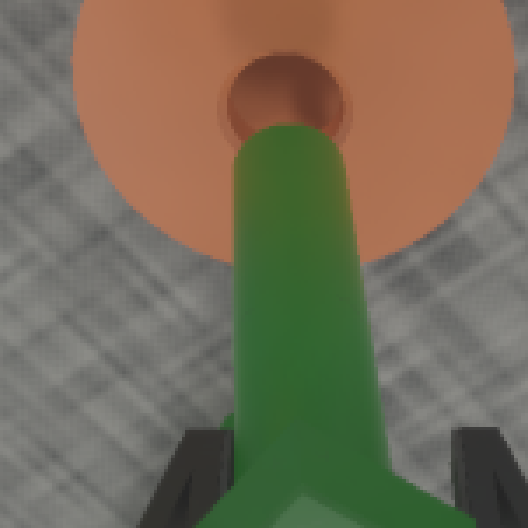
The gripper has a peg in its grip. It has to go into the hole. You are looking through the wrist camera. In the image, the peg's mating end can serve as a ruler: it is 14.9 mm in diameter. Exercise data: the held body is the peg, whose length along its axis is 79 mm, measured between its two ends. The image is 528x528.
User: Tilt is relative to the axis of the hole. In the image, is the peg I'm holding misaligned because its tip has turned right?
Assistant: No
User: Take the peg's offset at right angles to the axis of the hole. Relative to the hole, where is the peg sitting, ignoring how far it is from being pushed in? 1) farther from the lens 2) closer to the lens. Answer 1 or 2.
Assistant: 1
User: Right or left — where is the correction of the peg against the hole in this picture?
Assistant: Left
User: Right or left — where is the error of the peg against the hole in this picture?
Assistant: Right
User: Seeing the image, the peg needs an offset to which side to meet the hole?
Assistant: The left
